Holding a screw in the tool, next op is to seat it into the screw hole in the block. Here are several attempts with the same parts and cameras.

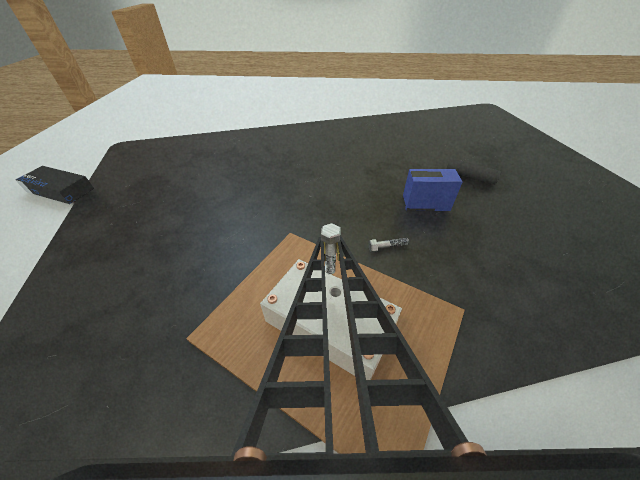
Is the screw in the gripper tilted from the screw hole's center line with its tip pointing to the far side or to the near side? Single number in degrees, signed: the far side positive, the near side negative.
0
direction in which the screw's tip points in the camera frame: [0.02, 0.70, 0.71]

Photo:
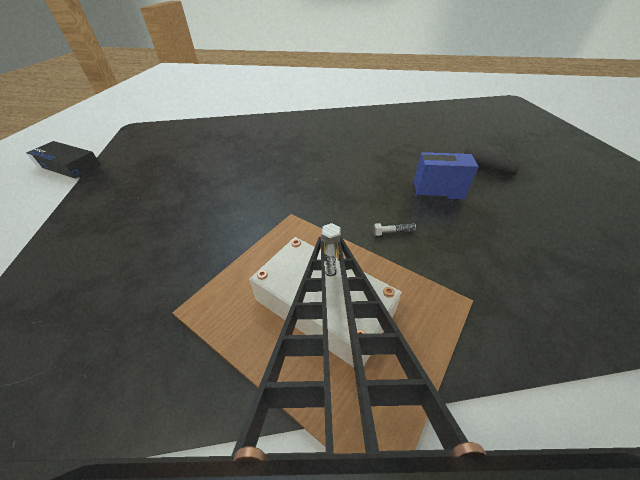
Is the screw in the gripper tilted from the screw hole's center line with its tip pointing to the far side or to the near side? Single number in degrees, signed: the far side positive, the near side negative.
0
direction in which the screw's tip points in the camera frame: [0.01, 0.70, 0.71]

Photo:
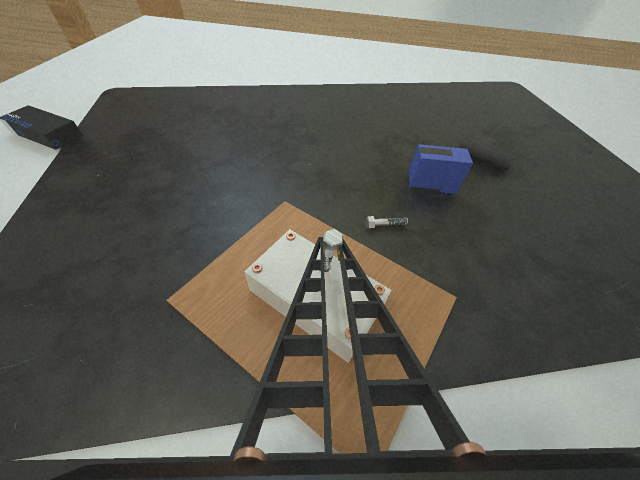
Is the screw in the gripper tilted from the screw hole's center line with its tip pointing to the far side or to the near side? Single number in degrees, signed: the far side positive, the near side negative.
7
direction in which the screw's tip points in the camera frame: [-0.13, 0.51, 0.85]

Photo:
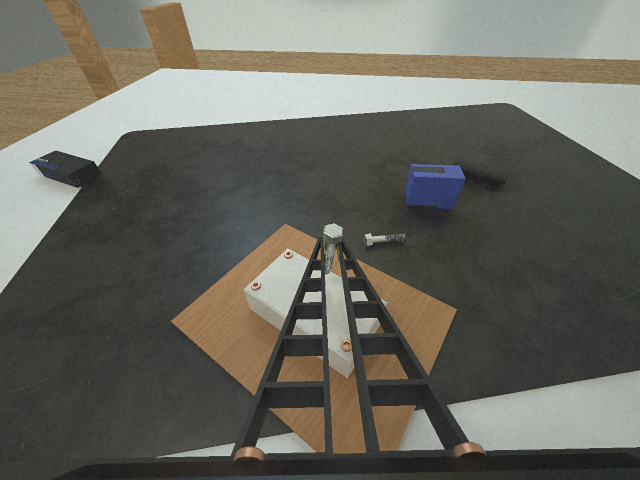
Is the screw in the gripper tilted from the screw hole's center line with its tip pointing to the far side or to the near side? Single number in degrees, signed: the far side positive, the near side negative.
0
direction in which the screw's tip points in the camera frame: [-0.11, 0.70, 0.70]

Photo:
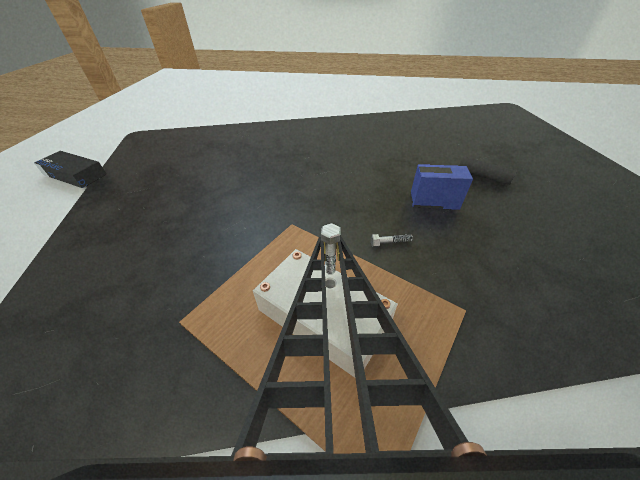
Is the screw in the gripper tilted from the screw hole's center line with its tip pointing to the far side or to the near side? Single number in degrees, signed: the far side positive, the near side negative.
0
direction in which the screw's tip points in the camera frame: [0.02, 0.70, 0.71]

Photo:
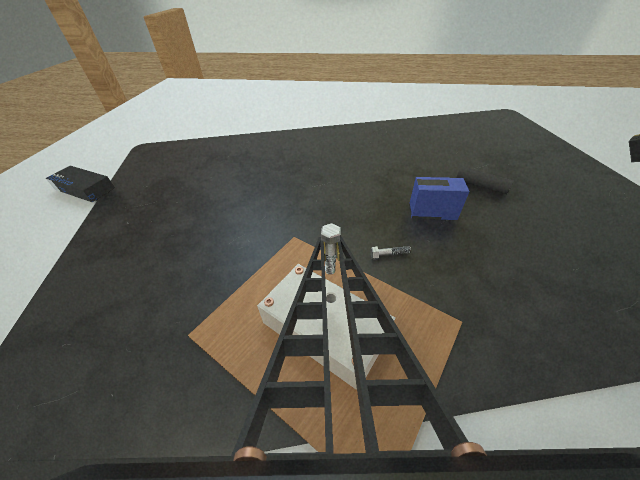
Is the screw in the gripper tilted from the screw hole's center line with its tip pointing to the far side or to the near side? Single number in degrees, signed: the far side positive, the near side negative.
0
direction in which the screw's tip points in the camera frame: [0.02, 0.70, 0.71]

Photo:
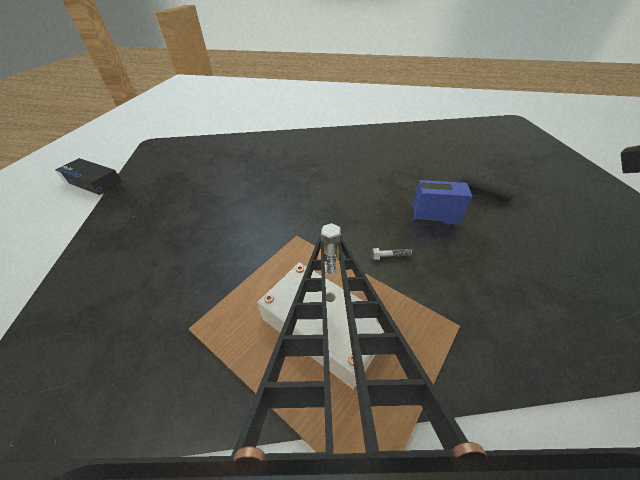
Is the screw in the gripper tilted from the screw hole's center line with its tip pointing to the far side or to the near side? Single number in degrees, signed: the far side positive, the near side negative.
0
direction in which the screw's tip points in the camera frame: [0.02, 0.70, 0.71]
